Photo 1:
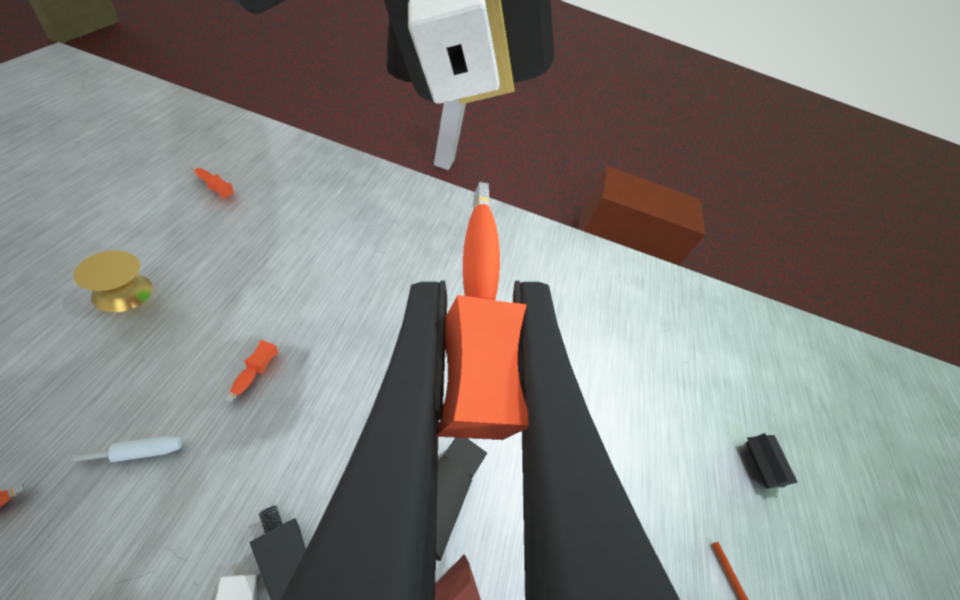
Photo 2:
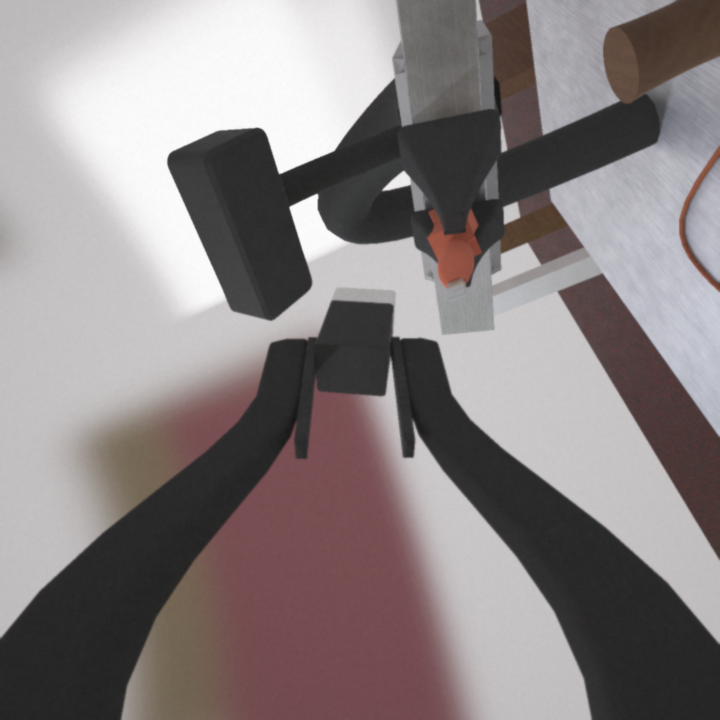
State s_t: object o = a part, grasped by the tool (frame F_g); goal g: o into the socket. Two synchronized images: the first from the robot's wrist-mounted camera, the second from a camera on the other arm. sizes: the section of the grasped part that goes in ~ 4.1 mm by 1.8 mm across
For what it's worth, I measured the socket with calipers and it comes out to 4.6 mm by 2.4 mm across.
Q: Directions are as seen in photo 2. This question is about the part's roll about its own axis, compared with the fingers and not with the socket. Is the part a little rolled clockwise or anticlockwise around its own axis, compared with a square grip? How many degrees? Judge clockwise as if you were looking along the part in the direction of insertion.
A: Clockwise, 17.0°
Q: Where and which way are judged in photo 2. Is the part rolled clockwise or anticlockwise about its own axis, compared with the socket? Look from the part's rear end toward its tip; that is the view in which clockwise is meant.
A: Clockwise
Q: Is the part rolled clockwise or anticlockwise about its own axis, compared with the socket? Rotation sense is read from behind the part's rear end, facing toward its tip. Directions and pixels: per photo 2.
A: Clockwise
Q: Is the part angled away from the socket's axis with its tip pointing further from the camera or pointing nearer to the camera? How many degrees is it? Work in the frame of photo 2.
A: Further, 5.0°
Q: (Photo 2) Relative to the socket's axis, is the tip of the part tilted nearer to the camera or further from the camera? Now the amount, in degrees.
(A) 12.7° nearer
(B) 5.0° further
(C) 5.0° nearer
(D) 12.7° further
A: B
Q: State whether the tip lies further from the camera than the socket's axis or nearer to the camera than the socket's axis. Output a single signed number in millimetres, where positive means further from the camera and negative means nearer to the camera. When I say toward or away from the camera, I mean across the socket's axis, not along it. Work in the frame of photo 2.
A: -1
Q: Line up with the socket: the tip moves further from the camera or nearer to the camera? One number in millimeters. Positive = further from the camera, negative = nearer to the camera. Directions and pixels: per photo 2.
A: 1
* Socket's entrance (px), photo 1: (457, 60)
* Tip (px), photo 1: (480, 189)
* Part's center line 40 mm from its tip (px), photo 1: (481, 398)
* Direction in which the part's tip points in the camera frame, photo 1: [0.00, -0.89, 0.46]
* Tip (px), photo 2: (456, 296)
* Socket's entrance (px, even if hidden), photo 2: (365, 310)
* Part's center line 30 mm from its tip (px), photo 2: (454, 239)
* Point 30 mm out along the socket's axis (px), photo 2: (377, 259)
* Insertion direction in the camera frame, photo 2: [-0.12, 0.56, -0.82]
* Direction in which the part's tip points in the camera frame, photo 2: [-0.13, 0.63, -0.76]
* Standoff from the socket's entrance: 7 mm
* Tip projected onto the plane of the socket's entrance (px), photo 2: (458, 311)
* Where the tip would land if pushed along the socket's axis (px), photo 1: (477, 161)
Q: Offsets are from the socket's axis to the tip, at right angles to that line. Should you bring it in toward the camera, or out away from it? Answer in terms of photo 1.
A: In toward the camera
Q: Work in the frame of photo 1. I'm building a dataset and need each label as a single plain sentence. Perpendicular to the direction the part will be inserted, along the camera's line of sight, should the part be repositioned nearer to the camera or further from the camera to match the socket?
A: It should be repositioned nearer to the camera.
